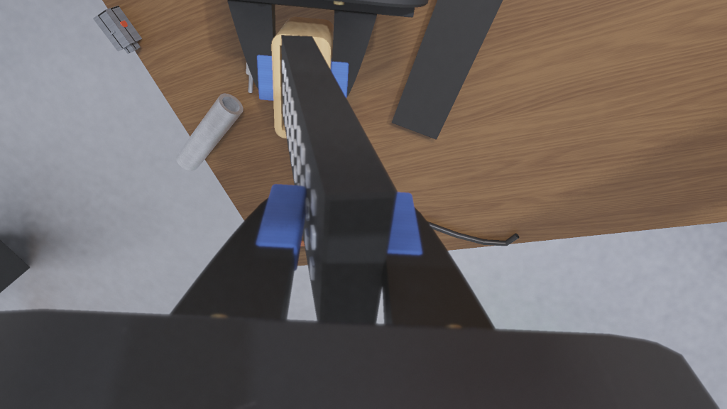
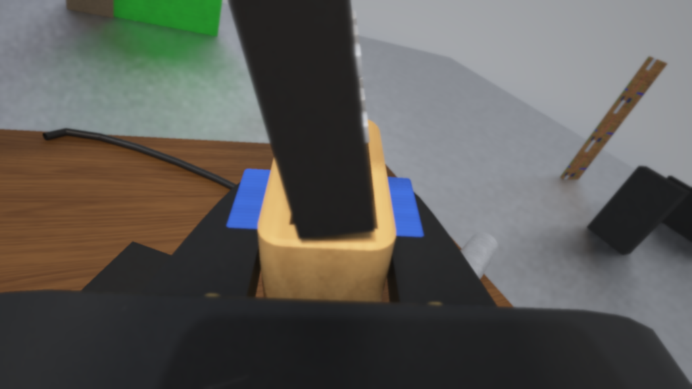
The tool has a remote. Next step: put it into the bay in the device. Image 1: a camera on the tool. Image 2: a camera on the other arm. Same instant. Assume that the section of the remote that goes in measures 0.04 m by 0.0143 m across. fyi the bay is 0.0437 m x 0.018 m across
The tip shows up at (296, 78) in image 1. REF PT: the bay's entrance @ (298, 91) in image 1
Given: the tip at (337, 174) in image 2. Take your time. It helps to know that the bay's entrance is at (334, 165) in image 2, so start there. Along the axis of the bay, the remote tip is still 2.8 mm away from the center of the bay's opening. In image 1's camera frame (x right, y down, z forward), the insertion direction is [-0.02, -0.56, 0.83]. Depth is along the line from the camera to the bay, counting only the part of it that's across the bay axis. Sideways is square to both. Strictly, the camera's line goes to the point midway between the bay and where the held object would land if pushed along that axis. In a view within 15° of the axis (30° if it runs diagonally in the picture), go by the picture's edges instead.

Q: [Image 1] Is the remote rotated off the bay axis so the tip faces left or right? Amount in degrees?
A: 11 deg left
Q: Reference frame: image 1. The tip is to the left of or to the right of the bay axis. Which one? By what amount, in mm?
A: 3.0 mm left
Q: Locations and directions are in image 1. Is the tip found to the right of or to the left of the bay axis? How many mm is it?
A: 3.0 mm left
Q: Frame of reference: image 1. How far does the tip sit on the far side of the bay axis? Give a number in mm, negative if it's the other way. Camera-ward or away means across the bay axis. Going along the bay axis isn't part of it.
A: -7.1
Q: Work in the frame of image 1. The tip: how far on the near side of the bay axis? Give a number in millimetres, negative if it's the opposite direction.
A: 7.1
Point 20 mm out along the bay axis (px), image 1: (293, 105)
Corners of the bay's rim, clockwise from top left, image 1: (279, 45), (317, 48), (315, 132), (281, 130)
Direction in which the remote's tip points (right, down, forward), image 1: [-0.22, -0.56, 0.80]
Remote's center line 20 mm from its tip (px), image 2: (323, 92)
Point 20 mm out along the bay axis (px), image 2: (340, 88)
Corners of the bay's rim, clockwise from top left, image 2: (304, 120), (366, 125), (378, 229), (289, 224)
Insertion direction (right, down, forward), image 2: [-0.08, 0.78, 0.62]
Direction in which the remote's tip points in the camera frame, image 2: [0.13, 0.77, 0.63]
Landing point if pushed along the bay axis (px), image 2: (336, 184)
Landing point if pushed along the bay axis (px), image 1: (297, 76)
